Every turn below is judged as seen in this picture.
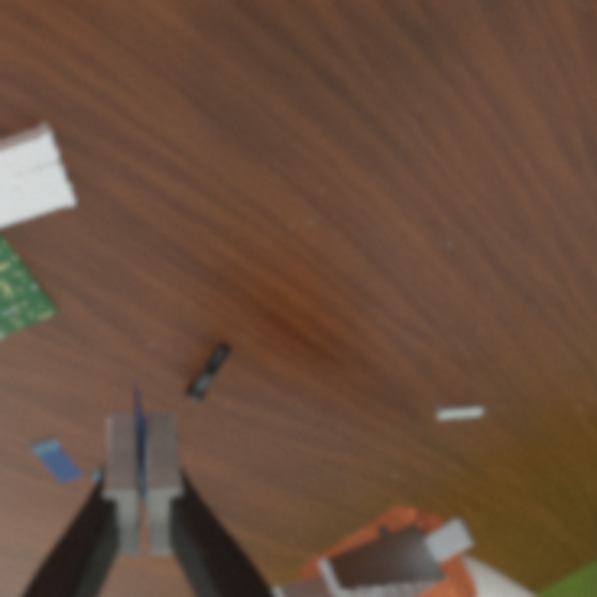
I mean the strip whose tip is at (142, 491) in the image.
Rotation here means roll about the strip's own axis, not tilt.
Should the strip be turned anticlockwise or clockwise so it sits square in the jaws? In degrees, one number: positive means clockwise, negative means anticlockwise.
9
